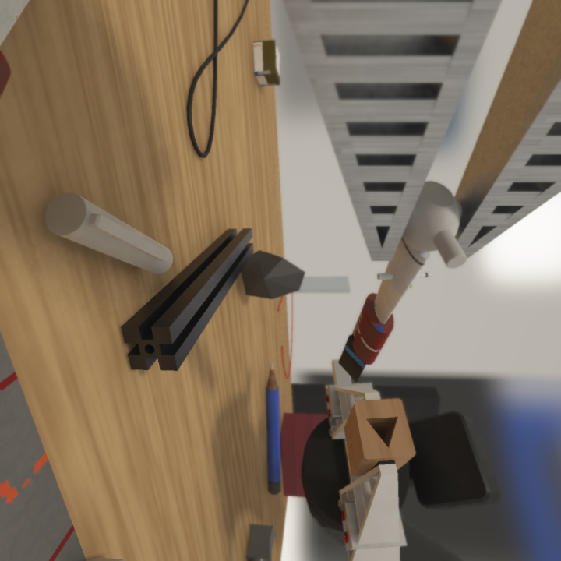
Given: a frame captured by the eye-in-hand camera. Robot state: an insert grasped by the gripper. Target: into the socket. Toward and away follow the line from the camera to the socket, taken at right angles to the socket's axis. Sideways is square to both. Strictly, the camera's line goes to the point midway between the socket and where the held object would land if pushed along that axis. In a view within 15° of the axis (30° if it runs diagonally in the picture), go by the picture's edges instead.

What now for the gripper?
Tilt the insert's tail end 3 degrees left, pivoting on its tip. Turn it 5 degrees clockwise, as seen from its tail end. Shift the insert 19.9 mm right and 9.3 mm closer to the camera. Then guide it straight in.
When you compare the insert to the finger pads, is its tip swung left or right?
left
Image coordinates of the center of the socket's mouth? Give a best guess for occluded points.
(383, 427)
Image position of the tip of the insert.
(352, 368)
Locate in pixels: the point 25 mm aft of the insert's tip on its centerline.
(367, 336)
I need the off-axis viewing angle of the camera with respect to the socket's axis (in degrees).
21
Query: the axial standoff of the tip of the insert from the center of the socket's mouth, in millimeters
11.9
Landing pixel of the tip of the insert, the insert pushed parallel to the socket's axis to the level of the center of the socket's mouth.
(348, 380)
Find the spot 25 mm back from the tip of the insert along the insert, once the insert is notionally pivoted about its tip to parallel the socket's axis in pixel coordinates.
(363, 336)
